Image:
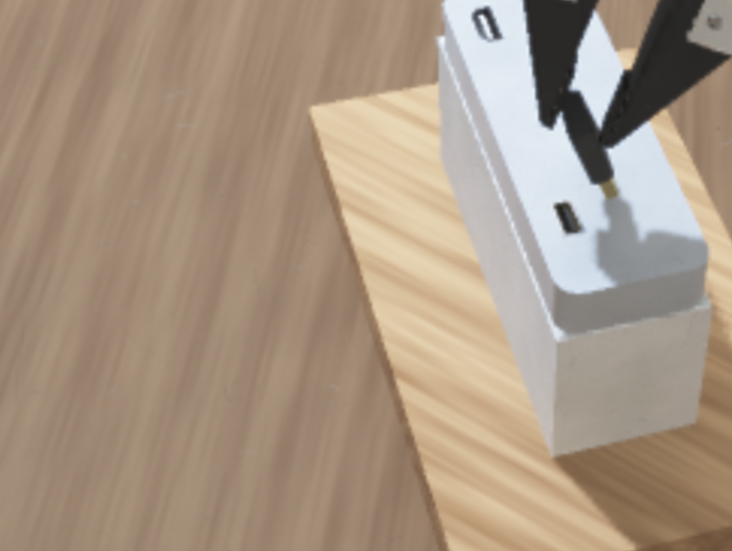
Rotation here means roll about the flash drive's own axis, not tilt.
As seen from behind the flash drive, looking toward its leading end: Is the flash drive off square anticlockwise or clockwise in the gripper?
Anticlockwise

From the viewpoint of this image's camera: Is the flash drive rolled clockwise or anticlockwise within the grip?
Anticlockwise

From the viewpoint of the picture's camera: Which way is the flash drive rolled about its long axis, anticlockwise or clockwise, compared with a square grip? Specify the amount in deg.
25.3° anticlockwise

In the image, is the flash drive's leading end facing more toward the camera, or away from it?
Away
